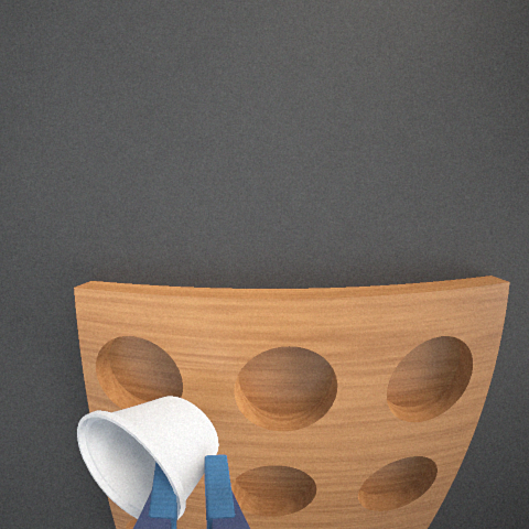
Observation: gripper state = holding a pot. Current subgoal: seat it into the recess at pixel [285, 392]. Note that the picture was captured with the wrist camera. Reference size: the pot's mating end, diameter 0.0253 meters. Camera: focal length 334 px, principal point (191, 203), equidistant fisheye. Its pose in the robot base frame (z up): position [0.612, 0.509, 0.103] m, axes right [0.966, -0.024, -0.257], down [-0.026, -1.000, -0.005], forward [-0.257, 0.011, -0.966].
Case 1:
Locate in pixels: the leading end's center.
(182, 431)
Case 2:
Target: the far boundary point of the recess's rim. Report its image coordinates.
(273, 430)
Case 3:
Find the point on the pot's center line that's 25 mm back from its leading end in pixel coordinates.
(123, 473)
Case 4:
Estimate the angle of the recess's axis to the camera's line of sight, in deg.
32 degrees
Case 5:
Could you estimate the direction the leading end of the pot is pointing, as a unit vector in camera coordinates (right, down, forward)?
[0.58, 0.01, 0.81]
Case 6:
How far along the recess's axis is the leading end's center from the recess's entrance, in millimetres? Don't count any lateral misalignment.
10.4 mm
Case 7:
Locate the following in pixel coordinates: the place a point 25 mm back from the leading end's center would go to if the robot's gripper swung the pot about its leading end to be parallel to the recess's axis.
(154, 486)
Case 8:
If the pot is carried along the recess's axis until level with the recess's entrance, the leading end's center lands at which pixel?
(191, 413)
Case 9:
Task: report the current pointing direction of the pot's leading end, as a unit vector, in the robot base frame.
[0.35, -0.02, -0.93]
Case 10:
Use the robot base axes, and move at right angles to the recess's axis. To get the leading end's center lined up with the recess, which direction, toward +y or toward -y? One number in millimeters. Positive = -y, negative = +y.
-11.1
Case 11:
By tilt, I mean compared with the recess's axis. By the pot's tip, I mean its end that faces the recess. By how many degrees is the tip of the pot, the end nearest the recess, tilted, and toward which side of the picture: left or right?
21° to the right
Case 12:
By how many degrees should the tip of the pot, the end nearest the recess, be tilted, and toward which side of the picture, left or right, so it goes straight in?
21° to the left
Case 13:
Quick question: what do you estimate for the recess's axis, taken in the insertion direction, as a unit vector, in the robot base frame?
[0.00, 0.00, -1.00]
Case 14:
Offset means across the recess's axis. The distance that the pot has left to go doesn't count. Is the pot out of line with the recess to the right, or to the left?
left
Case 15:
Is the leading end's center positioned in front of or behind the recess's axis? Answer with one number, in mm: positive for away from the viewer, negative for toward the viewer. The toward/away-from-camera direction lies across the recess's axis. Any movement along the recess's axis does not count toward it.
+16.2
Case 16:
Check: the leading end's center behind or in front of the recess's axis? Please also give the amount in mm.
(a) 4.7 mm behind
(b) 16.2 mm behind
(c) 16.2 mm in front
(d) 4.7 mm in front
b
